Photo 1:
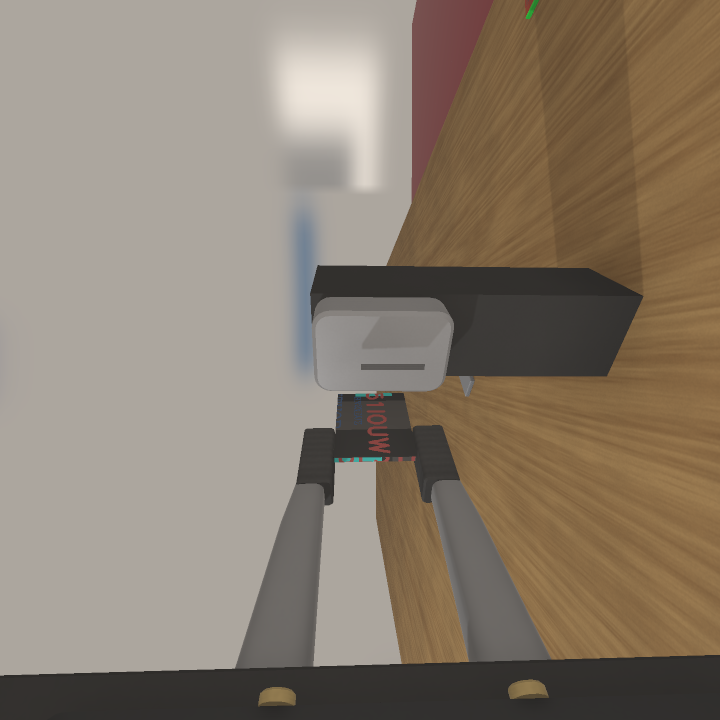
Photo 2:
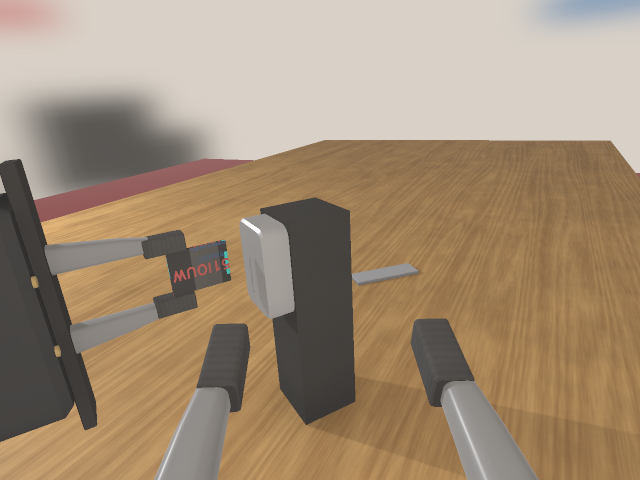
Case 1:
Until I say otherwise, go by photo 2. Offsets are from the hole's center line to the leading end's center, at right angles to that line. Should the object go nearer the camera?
Yes
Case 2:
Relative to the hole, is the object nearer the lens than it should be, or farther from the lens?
Farther
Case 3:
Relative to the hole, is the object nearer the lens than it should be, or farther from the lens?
Farther
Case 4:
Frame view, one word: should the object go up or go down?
down
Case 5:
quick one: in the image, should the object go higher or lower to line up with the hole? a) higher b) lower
b
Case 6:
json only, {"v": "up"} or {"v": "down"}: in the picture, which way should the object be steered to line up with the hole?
{"v": "down"}
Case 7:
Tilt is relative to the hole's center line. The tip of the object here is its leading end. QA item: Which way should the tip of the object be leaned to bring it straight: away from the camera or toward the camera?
The tip should be leaned 2° toward the camera.
